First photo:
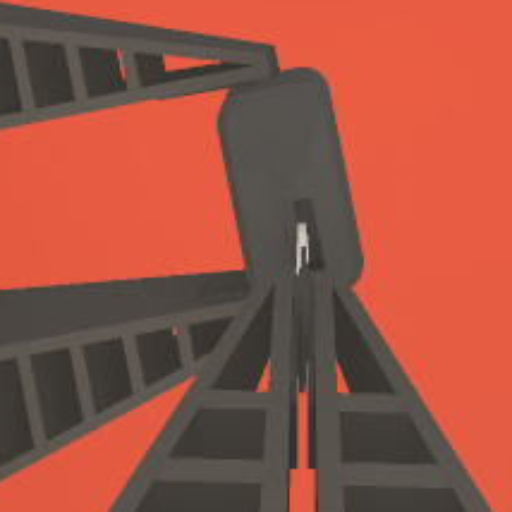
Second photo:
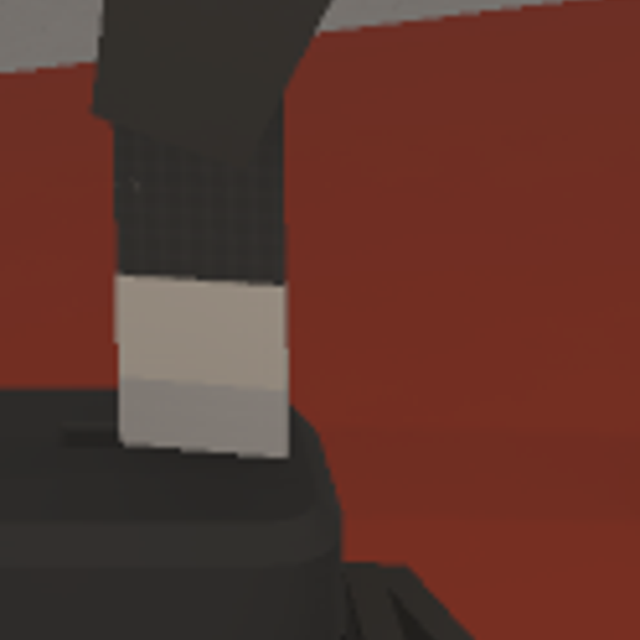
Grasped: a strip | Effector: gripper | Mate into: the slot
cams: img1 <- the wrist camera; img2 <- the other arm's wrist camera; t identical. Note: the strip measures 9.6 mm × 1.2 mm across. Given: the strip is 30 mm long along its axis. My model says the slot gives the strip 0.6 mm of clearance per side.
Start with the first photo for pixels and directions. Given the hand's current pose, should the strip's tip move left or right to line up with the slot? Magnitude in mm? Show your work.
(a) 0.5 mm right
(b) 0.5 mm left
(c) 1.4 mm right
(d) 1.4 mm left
Tip at (300, 255), slot at (309, 235)
Gap along the axis ≈ 0.3 mm
Pushed straight in, it lands at (300, 254)
Its miss has a component of 9.0 px left
Scale that way ≈ 6.57 px/mm
Offset = 9.0 / 6.57 = 1.4 mm
Answer: c
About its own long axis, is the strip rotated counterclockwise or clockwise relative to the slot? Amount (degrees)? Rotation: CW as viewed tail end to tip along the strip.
14° clockwise
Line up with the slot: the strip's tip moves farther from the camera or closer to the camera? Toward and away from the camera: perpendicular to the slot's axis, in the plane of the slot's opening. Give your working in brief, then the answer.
The first photo: tip at (300, 255), slot at (309, 235)
The second photo: tip at (204, 445), slot at (156, 434)
Let g be the gap along the axis, d the offset away from the first photo's camera, and s the offset to the right in the first photo
s ≈ -1.4 mm
In the first photo it looks 2.8 mm out along the axis: 0.35 g + 0.94 d + 0.01 s = 2.8
In the second photo it looks -0.5 mm out along the axis: 0.88 g - 0.05 d + 0.46 s = -0.5
Solving: g = 0.3 mm, d = 2.9 mm
Answer: closer
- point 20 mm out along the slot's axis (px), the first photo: (311, 293)
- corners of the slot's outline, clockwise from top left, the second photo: (64, 424), (246, 424), (251, 445), (65, 445)
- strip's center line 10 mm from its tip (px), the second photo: (200, 277)
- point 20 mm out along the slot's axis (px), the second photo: (160, 102)
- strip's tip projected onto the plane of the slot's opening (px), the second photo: (204, 451)
